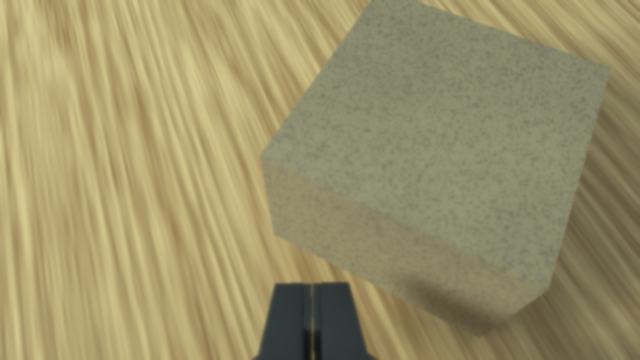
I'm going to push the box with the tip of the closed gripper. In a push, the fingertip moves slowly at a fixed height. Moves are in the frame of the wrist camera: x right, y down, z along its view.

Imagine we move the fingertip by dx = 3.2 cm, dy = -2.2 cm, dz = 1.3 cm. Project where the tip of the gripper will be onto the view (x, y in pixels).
(415, 223)

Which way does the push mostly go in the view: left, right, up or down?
right

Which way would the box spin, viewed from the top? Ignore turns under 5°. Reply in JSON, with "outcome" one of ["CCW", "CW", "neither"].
{"outcome": "CCW"}
